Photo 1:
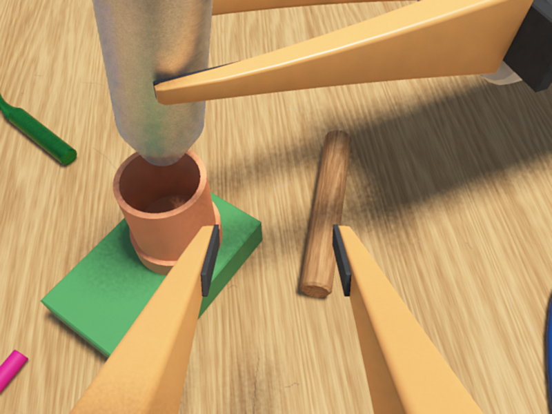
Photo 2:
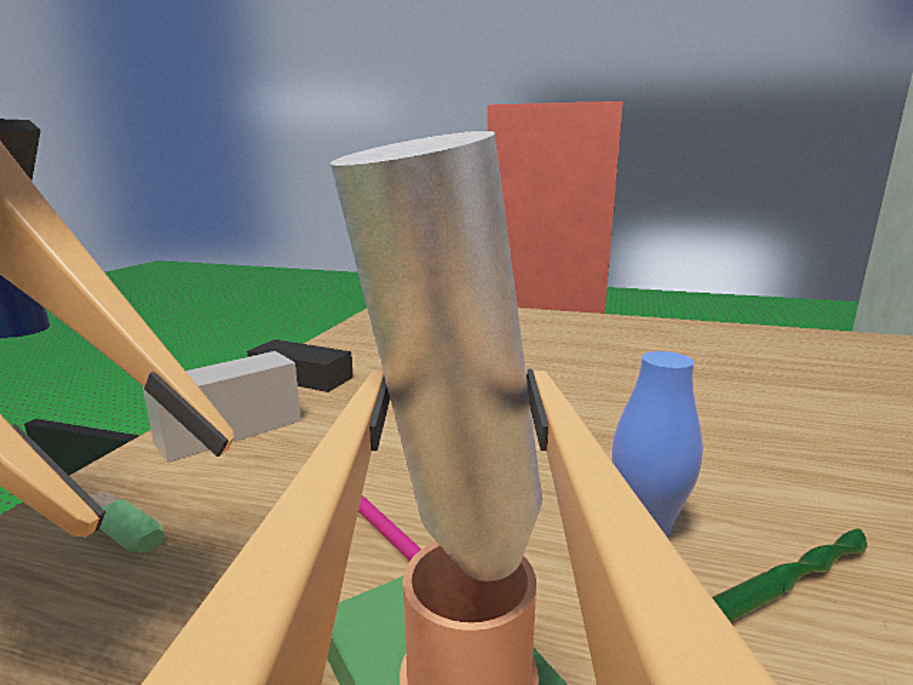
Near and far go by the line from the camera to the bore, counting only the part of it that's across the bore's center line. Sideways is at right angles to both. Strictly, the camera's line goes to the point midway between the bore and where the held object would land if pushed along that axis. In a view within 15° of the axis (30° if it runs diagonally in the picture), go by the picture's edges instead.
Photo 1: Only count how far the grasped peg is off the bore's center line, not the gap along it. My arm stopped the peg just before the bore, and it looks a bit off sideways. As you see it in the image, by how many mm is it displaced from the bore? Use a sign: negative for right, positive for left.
-4.4 mm
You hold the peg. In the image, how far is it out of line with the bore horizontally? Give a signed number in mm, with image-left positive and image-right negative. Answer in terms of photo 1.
-4.4 mm
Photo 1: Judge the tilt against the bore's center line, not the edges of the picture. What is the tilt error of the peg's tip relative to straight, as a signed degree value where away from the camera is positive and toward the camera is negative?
+9°
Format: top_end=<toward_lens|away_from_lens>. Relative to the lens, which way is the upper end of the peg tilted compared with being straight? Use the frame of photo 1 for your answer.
top_end=toward_lens
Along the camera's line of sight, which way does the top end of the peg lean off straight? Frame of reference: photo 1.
Toward the camera
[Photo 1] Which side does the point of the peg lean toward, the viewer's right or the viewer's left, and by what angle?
The viewer's left, 7°
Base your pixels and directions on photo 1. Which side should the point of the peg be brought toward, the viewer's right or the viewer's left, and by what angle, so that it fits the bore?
The viewer's right, 7°
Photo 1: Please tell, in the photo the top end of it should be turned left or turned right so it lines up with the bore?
left
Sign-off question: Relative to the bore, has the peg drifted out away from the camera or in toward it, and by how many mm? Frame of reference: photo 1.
Out away from the camera, 5.5 mm
